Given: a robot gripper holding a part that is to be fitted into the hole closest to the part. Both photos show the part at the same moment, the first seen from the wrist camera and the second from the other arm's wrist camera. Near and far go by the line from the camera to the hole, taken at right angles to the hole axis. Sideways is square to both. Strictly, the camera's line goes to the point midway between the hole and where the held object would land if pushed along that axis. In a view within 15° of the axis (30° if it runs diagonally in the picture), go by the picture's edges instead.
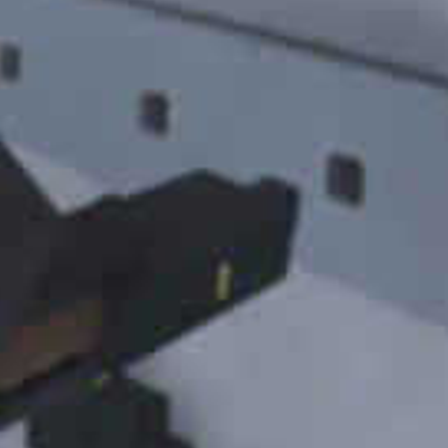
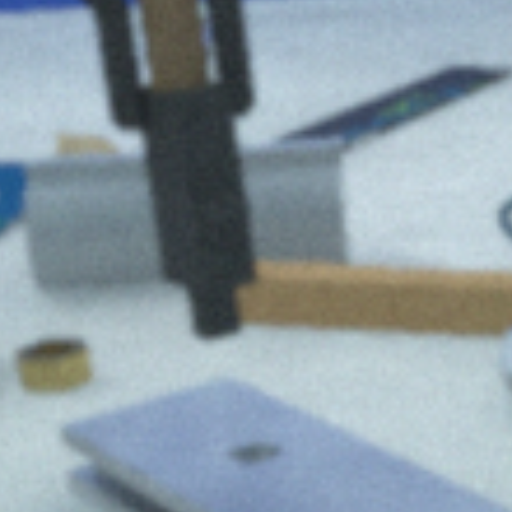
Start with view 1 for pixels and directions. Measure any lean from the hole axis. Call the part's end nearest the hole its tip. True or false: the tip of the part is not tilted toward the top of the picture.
False
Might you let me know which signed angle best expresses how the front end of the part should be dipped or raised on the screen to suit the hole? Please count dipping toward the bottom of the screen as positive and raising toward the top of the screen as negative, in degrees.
+2°
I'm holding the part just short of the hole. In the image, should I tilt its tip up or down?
Down
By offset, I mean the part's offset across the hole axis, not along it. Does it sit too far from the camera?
No.
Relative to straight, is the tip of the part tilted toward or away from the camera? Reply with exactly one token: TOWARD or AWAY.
AWAY
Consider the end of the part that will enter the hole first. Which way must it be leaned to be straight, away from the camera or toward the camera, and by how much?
Toward the camera, 4°
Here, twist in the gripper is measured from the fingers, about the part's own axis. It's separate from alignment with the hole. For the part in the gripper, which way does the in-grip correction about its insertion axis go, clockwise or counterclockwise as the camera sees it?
clockwise
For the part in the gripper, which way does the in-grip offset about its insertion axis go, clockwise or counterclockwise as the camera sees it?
counterclockwise
